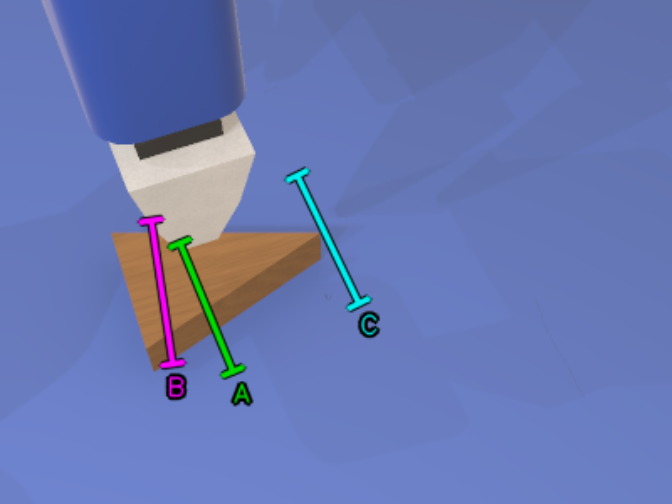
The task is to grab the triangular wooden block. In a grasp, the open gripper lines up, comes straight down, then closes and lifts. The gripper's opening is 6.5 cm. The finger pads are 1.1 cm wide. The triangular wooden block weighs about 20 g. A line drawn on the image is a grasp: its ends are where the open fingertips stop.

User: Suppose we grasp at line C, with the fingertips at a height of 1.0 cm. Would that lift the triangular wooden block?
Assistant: Yes.
